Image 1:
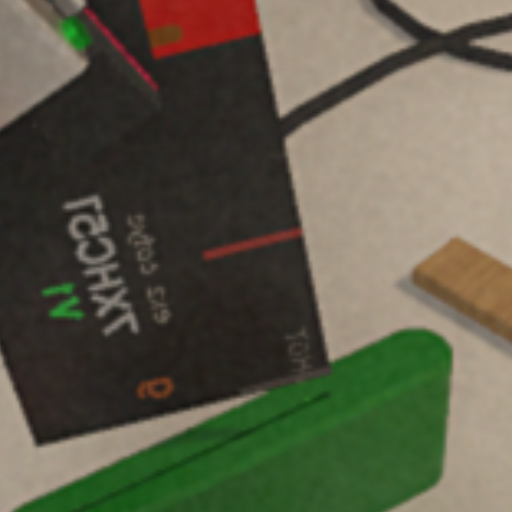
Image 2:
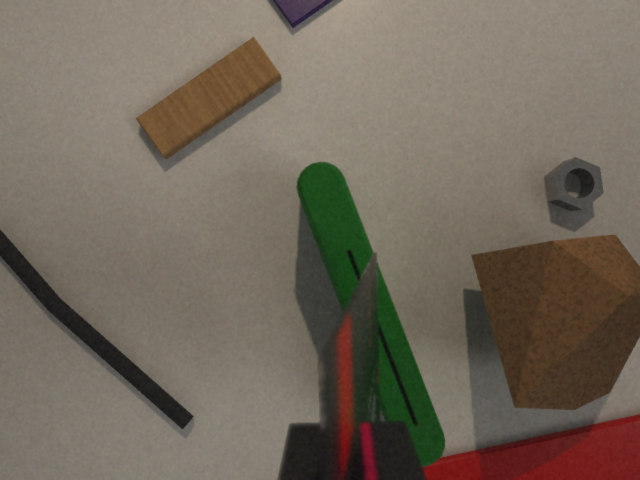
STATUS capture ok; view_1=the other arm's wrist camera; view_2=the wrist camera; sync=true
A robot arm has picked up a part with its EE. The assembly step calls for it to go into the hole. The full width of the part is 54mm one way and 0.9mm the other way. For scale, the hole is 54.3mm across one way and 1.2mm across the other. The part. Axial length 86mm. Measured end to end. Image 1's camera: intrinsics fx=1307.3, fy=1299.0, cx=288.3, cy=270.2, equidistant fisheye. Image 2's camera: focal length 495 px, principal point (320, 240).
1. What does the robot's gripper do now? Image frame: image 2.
Swing the part's rear end 10° right and 6° up in the image, pivoting on its leading end. Roll it 20° counterclockwise, as seen from its rear end. Move the part 3 mm right and 2 mm up in the image. Then push it straight in.
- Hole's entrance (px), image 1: (201, 453)
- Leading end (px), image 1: (183, 410)
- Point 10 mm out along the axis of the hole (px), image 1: (196, 416)
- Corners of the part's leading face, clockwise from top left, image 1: (43, 443), (323, 373), (324, 376), (43, 446)
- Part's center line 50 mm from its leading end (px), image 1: (112, 166)
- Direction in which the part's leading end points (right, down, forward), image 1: [0.18, 0.82, 0.54]
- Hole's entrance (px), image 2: (382, 338)
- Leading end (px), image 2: (377, 351)
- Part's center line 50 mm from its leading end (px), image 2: (361, 443)
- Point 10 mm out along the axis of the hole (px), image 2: (387, 344)
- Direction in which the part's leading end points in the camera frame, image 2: [0.17, -0.09, 0.98]
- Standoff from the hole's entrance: 9 mm
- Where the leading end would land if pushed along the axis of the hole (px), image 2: (373, 345)
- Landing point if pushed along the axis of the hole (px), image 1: (188, 444)
